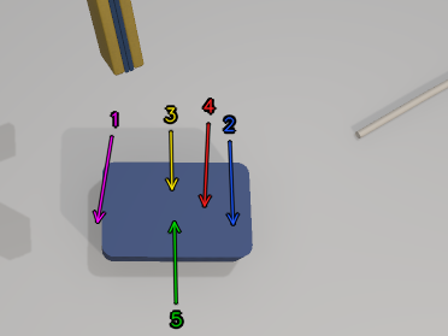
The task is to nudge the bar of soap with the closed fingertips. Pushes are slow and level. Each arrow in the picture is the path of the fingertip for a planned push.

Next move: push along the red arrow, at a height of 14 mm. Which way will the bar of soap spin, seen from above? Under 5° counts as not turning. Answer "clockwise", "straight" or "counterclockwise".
clockwise
